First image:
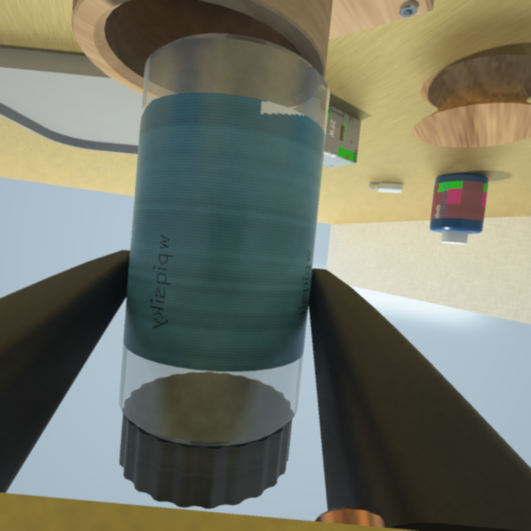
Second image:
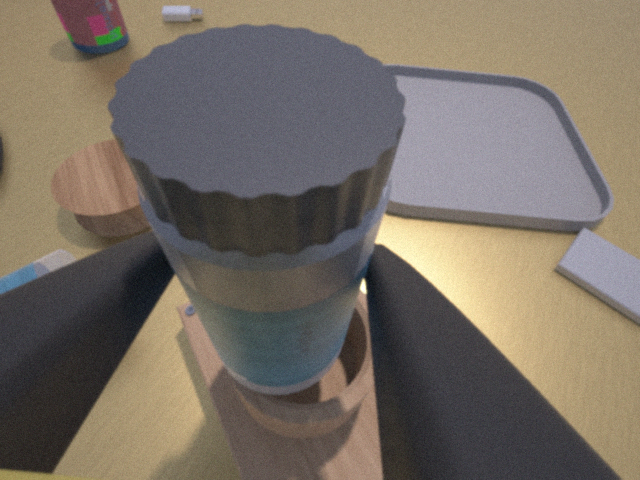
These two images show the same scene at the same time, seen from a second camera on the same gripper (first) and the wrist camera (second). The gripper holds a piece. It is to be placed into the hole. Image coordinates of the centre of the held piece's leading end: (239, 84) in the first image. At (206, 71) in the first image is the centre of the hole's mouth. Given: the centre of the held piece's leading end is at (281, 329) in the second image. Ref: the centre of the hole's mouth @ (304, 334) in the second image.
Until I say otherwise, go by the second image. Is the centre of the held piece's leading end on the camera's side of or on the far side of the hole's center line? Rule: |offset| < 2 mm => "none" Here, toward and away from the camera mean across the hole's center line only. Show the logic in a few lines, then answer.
The second image: leading end at (281, 329), hole at (304, 334)
The first image: leading end at (239, 84), hole at (206, 71)
Let g be the gap along the axis, d the offset away from the second image's camera, and s the offset to the right in the second image
s ≈ -8.3 mm
In the second image it looks 1.1 mm out along the axis: 0.36 g + 0.93 d + 0.08 s = 1.1
In the first image it looks 1.4 mm out along the axis: 0.9 g + 0.4 d + 0.14 s = 1.4
Solving: g = 2.4 mm, d = 1.0 mm
Answer: none
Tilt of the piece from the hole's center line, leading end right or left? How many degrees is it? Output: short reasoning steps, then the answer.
Leading end at (281, 329)
50 mm back along its center line: (275, 248)
If it were straight, that would be at (275, 248)
The difference has a component of 0.0 px left
At about 4.3 px/mm, that's 0.0 / 4.3 = 0.0 mm
Its rear end leans asin(0.0 / 50) = 0° that way
Answer: 0 degrees
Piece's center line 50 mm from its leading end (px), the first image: (221, 290)
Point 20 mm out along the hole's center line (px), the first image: (198, 155)
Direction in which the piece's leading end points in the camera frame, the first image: [0.10, -0.99, -0.05]
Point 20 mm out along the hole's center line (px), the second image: (306, 310)
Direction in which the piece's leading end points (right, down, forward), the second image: [-0.06, 0.58, 0.81]
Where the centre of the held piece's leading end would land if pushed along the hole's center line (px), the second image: (281, 332)
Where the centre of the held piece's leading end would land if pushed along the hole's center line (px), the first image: (240, 74)
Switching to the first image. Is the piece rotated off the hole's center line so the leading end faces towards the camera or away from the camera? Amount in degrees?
0 degrees
